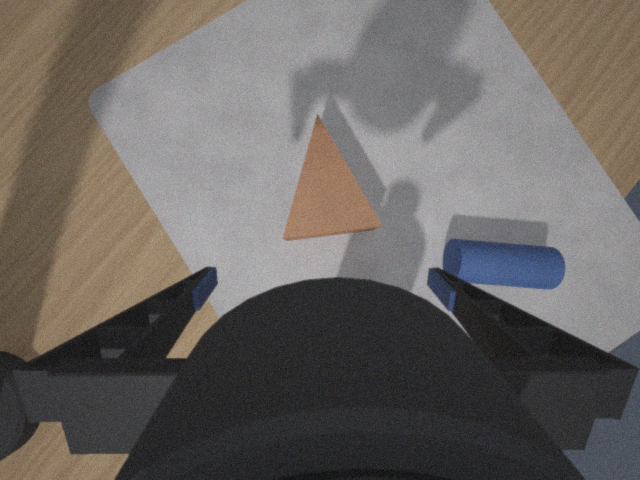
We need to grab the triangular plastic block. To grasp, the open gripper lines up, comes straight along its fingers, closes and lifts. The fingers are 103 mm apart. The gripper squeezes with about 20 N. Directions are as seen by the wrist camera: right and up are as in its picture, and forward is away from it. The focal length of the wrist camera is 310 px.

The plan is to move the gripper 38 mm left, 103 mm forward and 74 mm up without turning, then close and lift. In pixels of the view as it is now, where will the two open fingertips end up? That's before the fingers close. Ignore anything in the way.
(212, 170) and (337, 171)

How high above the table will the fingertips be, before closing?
24 mm

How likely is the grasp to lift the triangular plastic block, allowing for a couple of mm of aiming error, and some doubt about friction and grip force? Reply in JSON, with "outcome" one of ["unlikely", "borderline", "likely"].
{"outcome": "unlikely"}

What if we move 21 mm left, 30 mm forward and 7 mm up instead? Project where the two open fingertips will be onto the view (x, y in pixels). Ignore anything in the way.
(198, 257) and (374, 257)

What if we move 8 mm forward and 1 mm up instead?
(222, 272) and (422, 273)

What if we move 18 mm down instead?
(217, 311) and (427, 311)

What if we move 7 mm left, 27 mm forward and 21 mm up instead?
(220, 233) and (398, 235)
